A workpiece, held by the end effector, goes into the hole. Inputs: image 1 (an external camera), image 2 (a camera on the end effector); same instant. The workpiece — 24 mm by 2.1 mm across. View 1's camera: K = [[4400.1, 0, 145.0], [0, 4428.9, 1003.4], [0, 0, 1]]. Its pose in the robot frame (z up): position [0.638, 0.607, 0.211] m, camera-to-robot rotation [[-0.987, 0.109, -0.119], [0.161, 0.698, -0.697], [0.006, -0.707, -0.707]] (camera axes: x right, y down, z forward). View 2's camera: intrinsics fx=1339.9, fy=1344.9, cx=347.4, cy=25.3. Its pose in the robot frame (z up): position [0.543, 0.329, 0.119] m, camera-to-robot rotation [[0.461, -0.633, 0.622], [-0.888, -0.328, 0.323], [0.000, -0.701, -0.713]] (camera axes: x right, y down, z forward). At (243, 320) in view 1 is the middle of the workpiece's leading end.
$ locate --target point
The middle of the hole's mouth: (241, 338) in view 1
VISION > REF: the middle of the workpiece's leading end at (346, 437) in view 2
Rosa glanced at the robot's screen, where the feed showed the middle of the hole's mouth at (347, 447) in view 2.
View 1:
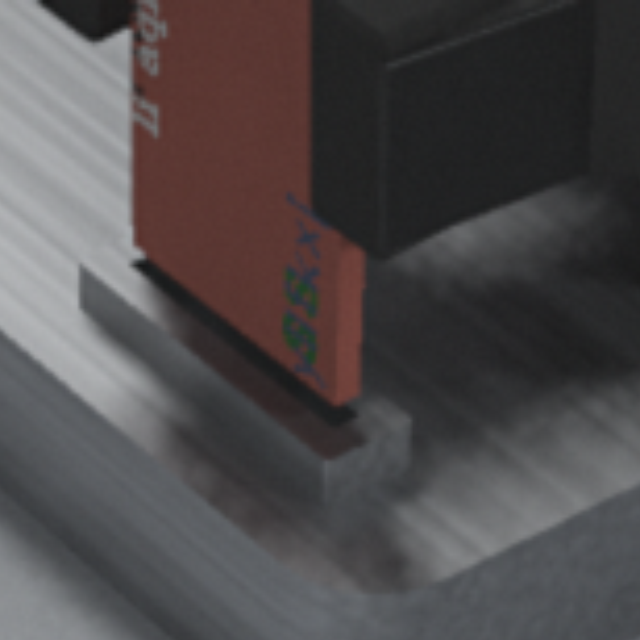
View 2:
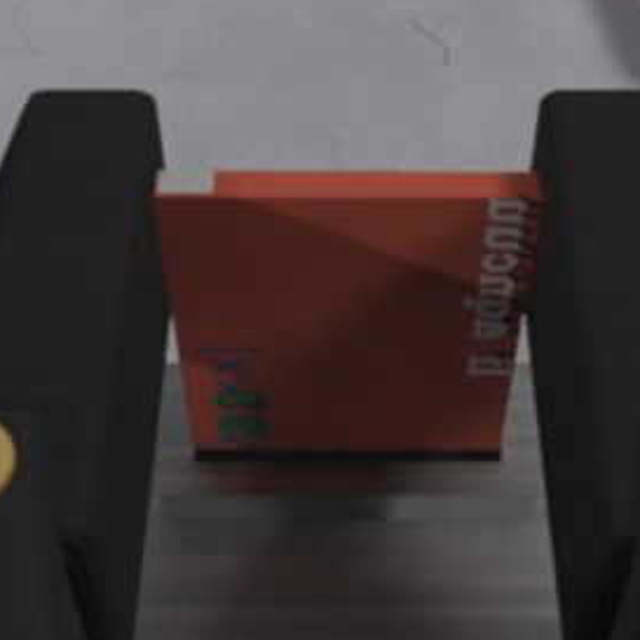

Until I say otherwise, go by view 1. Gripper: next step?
It's lined up and straight, so guide it straight in.
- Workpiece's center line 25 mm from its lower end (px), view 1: (247, 19)
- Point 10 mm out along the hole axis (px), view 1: (244, 222)
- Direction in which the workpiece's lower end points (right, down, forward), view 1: [0.00, 0.71, 0.71]
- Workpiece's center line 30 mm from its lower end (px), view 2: (348, 202)
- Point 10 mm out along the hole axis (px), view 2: (347, 383)
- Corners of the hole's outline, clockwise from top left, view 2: (195, 433), (499, 433), (502, 462), (193, 462)
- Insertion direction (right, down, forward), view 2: [0.00, 0.70, 0.71]
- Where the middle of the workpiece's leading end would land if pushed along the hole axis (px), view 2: (346, 447)
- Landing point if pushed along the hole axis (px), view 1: (242, 339)
